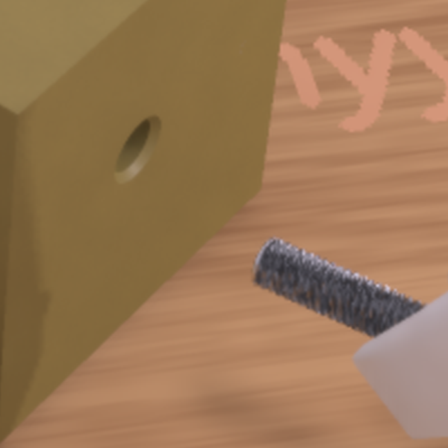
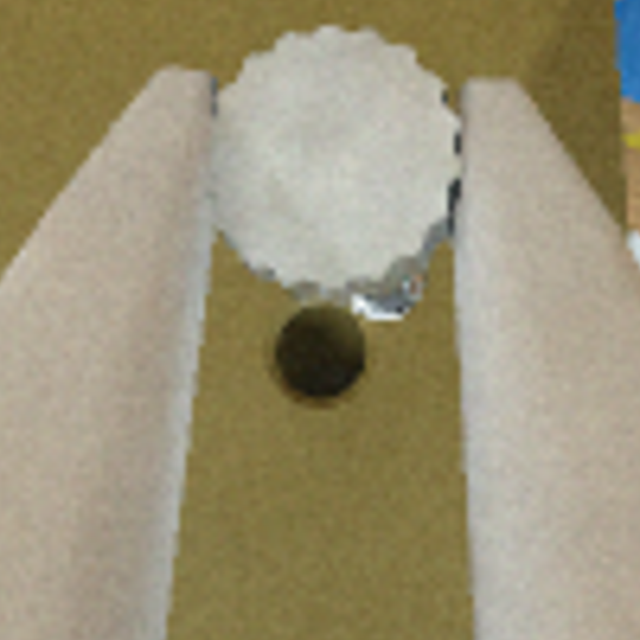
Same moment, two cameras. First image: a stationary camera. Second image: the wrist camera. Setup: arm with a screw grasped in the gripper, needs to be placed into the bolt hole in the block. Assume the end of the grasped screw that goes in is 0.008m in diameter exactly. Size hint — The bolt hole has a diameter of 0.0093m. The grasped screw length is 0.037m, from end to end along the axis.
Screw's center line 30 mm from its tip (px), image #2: (342, 180)
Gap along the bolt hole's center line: 28 mm
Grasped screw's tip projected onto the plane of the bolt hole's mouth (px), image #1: (110, 168)
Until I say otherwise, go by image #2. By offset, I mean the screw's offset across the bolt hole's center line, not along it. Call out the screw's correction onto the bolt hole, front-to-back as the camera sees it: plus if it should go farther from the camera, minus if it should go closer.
+3 mm
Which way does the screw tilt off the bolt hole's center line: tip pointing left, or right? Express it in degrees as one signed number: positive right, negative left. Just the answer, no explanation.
5
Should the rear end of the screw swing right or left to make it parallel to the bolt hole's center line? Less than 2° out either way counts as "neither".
Right
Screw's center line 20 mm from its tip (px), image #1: (382, 313)
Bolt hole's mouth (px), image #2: (320, 347)
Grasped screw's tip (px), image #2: (383, 275)
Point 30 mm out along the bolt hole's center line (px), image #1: (299, 245)
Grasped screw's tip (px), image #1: (264, 260)
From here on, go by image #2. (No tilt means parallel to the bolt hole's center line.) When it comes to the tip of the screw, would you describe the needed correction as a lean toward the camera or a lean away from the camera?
Toward
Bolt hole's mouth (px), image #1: (138, 149)
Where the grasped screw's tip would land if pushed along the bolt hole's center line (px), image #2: (389, 364)
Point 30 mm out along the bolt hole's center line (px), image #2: (304, 250)
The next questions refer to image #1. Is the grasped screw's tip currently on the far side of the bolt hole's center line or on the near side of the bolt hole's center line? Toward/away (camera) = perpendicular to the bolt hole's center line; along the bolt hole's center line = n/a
Near side
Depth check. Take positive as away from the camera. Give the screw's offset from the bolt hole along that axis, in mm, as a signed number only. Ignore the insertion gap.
-5
